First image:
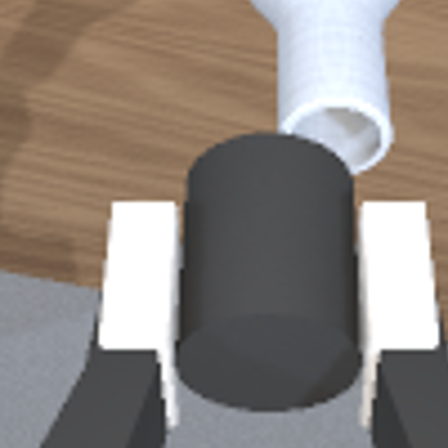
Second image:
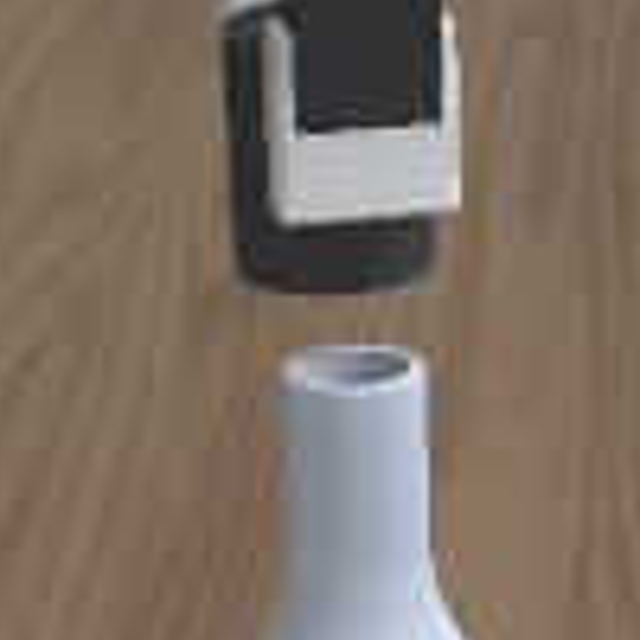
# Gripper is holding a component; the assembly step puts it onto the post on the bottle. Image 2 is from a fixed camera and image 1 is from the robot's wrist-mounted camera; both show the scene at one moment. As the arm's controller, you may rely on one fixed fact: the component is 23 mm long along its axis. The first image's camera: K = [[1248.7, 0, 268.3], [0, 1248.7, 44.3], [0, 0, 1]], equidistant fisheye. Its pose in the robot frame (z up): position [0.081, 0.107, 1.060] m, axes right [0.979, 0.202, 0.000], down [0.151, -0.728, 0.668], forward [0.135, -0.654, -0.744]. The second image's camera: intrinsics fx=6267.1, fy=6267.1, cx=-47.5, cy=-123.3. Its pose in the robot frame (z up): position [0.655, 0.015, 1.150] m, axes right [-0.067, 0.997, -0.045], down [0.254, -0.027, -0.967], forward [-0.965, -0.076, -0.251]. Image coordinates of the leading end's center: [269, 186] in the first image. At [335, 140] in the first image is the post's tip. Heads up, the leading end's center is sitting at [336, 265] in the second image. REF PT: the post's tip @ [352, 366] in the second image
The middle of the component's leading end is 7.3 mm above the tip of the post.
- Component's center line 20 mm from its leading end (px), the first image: [268, 337]
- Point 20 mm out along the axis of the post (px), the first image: [342, 278]
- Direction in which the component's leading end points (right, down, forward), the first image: [0.01, -0.69, 0.72]
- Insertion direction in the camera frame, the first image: [0.00, -0.67, 0.74]
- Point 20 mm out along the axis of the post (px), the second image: [346, 158]
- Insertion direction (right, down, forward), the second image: [0.05, 0.97, 0.25]
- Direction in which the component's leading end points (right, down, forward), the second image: [0.07, 0.97, 0.25]
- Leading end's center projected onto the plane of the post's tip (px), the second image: [339, 340]
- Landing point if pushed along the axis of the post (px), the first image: [269, 139]
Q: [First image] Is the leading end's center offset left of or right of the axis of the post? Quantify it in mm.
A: Left, 7.6 mm
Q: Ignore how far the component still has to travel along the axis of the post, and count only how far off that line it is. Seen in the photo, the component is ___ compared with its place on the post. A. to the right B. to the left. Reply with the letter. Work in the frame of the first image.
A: B
